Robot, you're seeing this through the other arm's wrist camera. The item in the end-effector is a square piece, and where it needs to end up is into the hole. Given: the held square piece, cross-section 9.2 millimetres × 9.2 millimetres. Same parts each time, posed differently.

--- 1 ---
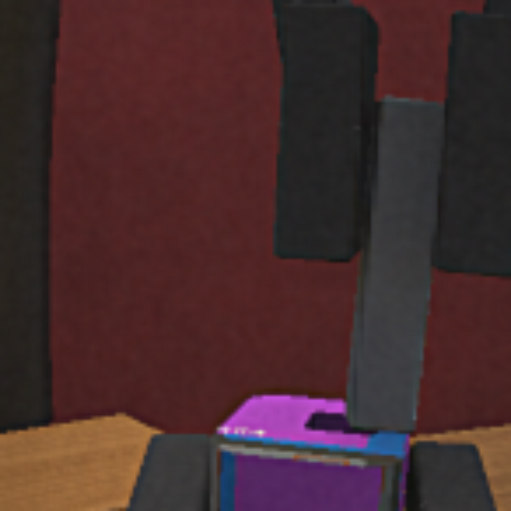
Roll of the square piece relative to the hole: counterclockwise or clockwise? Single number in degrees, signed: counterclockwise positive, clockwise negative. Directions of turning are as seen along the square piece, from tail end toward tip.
13
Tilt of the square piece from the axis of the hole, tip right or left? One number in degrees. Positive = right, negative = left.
-1
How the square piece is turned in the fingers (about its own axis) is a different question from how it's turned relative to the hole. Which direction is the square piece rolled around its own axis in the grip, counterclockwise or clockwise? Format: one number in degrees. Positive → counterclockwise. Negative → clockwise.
13
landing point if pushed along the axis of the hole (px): [378, 426]

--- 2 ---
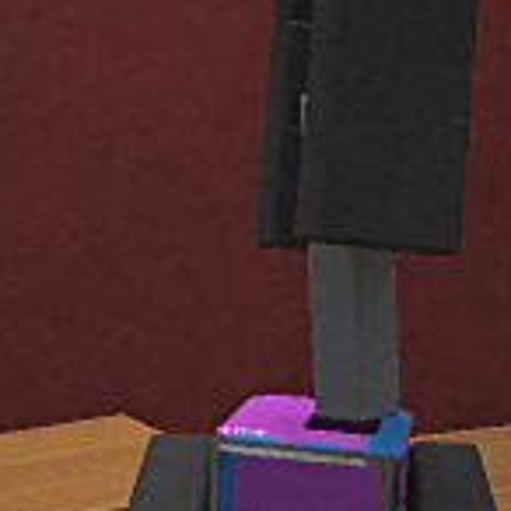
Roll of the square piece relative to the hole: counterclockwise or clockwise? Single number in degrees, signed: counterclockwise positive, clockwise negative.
-33
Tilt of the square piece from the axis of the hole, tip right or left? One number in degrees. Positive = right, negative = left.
7
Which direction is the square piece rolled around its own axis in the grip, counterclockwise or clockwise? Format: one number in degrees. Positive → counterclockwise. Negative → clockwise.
31
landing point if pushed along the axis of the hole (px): [357, 425]
